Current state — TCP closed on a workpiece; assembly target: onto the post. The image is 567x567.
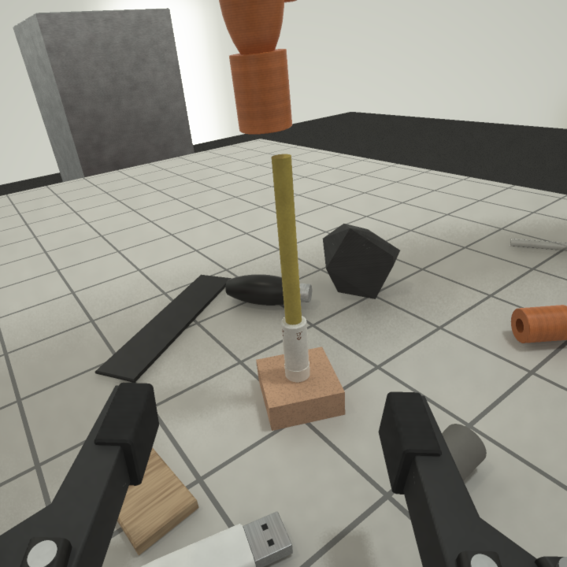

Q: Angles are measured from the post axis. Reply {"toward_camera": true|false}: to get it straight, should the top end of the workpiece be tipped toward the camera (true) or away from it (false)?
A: {"toward_camera": false}

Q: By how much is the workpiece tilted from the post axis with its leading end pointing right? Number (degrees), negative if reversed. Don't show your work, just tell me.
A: 1

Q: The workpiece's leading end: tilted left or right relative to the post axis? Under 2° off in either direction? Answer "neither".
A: neither

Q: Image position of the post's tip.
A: [281, 156]

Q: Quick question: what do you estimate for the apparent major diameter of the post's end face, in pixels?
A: 20 px

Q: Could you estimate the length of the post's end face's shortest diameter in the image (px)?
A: 5 px

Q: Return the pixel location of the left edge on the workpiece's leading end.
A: [239, 131]

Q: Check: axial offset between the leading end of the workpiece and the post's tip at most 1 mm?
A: No

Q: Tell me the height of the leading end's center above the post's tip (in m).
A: 0.009 m

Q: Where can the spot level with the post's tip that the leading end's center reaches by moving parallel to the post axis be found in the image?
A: [268, 157]

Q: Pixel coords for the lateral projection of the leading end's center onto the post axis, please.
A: [279, 127]

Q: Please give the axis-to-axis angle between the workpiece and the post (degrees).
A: 2°
